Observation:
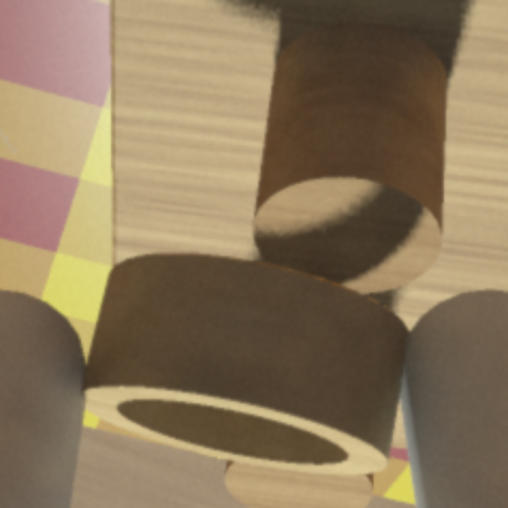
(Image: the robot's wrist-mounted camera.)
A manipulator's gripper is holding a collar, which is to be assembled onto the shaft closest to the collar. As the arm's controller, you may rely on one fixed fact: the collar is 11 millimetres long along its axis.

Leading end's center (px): [259, 305]
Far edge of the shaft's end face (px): [339, 292]
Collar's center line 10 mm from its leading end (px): [233, 424]
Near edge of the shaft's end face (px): [354, 178]
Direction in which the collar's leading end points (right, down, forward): [0.20, -0.92, 0.33]
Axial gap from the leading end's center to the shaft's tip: 7 mm
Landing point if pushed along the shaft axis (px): [268, 235]

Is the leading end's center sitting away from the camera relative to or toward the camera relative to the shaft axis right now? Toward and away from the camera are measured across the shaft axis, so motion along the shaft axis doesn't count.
Away

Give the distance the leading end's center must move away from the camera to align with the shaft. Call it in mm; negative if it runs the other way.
-1

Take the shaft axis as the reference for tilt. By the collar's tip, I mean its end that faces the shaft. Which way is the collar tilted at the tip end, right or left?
Right

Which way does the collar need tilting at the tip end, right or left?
Left

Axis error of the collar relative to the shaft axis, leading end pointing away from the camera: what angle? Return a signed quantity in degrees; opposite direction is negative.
-19

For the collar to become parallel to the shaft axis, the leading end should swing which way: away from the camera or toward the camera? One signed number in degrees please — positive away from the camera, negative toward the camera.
19
